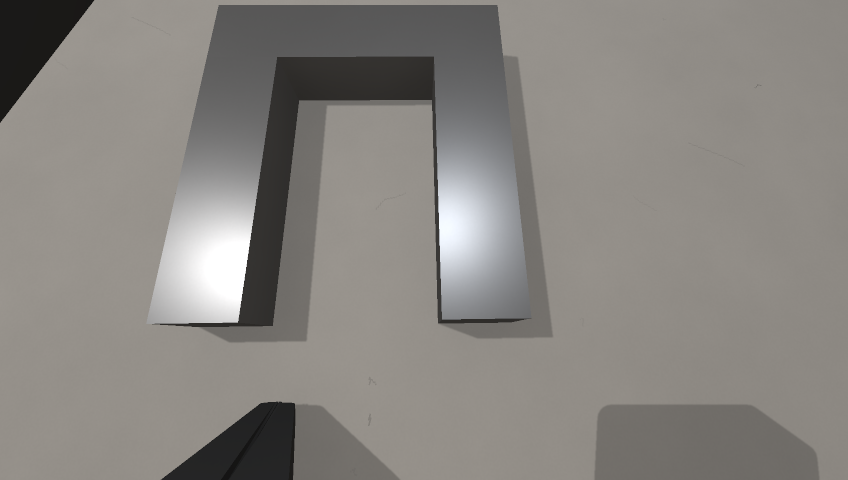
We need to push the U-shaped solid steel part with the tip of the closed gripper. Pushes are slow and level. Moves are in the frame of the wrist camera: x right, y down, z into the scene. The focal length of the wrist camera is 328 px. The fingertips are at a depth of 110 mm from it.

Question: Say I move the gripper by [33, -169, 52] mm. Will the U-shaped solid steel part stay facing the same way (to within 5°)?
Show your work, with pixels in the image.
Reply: The push goes from [279, 406] to [392, 11].
In the image, it goes mostly up.
The center of mass is at [358, 134]. Projected to the push's height, it's at [359, 139].
The push's line passes through the center of mass.
Pushing up, through the center of mass, slides it with almost no turn.
Answer: Yes
